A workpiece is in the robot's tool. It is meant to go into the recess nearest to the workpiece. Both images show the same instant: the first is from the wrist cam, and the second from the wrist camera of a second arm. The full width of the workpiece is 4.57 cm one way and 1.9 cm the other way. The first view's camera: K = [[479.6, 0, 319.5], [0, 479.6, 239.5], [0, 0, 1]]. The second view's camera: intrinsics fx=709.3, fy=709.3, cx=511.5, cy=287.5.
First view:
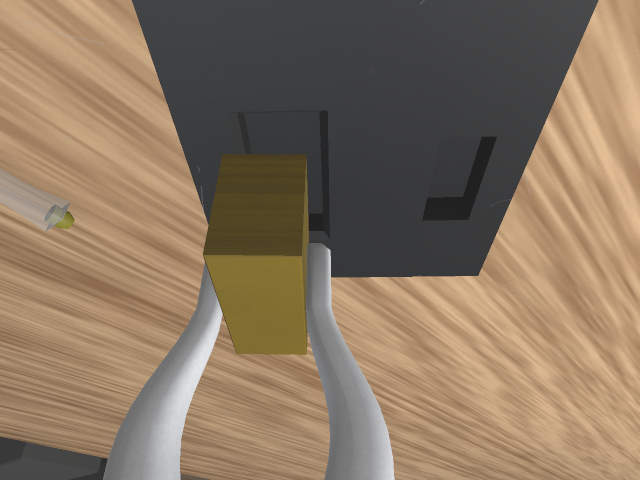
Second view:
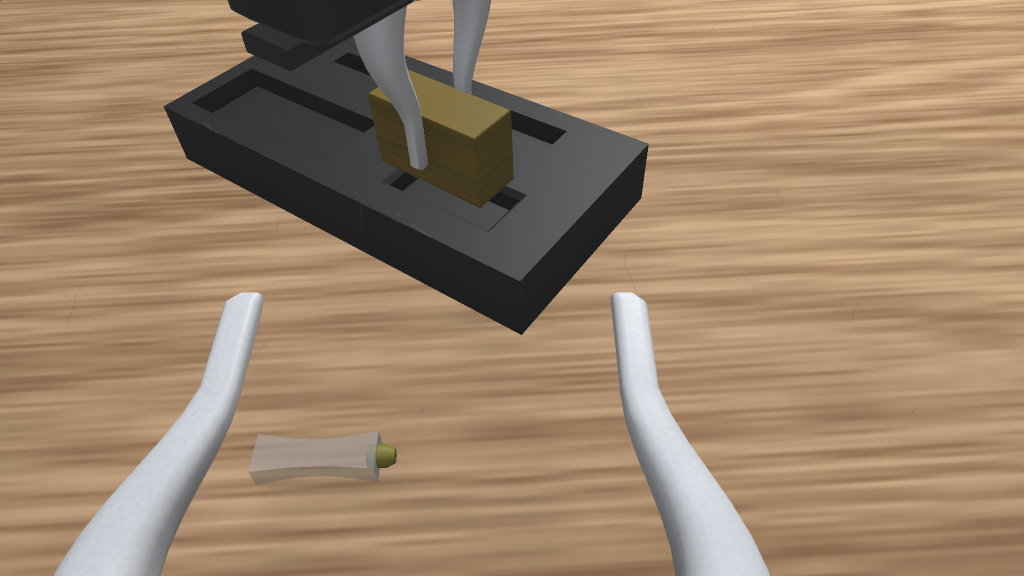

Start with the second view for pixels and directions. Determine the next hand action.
Move the workpiece 1.5 mm right and 2.9 mm away from the camera. Then slide it straight in.
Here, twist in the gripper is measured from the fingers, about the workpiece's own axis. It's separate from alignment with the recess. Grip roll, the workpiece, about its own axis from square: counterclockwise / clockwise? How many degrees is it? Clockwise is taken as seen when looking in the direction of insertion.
0.0 degrees
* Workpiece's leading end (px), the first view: [272, 217]
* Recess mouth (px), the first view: [286, 185]
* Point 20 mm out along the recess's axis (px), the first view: [282, 243]
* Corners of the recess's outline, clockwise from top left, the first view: [236, 118], [319, 117], [323, 236], [261, 236]
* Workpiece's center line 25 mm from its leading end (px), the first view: [264, 300]
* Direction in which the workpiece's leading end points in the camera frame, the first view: [0.01, -0.80, 0.60]
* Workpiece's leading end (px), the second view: [446, 170]
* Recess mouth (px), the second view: [453, 188]
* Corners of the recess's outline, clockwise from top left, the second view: [388, 180], [422, 154], [519, 196], [487, 226]
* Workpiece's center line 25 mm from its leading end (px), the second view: [438, 110]
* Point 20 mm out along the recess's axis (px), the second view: [447, 143]
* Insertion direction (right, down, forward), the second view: [0.03, 0.68, 0.74]
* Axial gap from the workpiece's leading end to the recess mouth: 10.8 mm
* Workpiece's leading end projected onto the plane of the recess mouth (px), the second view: [449, 193]
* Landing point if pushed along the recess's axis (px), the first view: [275, 187]
